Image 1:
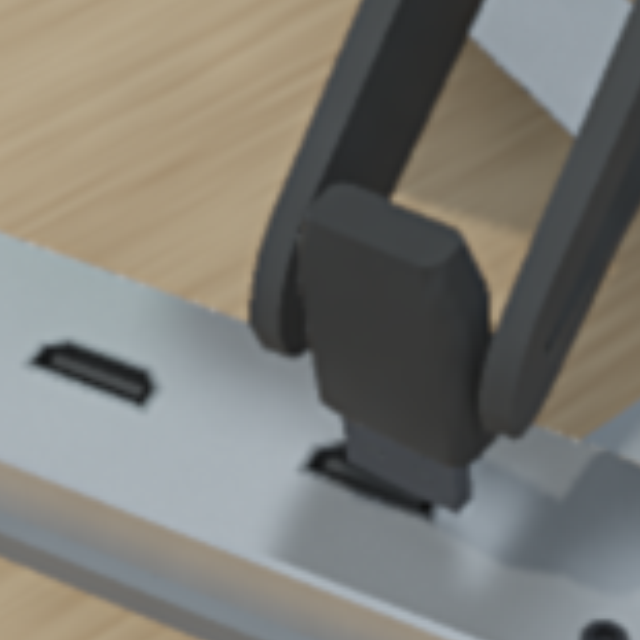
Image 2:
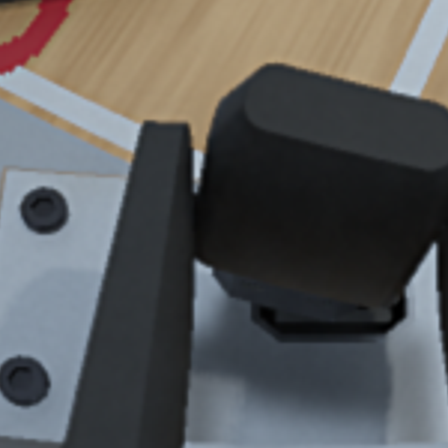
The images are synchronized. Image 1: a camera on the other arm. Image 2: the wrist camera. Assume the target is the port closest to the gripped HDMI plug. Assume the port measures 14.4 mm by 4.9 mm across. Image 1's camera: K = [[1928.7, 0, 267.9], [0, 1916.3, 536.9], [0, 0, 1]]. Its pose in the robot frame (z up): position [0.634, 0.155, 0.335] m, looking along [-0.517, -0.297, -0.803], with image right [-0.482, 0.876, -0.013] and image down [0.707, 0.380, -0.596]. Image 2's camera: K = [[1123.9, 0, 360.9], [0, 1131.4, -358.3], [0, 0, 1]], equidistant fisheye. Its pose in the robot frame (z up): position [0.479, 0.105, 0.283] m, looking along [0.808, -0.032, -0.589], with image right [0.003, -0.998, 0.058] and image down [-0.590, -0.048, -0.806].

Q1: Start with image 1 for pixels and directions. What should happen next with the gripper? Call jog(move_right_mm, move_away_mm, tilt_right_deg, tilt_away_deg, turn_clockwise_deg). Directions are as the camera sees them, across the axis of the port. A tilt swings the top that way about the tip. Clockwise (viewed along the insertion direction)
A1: jog(-4.1, 2.7, 7, -3, -12)

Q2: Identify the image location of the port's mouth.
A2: (375, 476)

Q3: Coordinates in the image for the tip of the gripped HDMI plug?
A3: (415, 475)

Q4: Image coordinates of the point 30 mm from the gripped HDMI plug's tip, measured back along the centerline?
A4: (388, 260)

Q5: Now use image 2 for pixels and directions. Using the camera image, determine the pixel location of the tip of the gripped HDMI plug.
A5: (283, 289)

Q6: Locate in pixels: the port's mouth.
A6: (333, 312)

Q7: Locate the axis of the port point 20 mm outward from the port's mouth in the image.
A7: (342, 233)

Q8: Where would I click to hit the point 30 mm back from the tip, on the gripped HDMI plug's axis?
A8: (340, 145)

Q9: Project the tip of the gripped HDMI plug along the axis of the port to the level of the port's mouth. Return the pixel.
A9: (283, 303)

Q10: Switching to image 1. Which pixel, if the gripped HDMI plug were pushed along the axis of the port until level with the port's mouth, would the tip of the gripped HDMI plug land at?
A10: (413, 498)

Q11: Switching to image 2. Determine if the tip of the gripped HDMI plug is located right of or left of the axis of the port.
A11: Left

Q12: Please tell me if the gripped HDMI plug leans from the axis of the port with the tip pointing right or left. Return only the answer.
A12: Left

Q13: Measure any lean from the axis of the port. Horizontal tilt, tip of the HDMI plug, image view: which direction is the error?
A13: Left
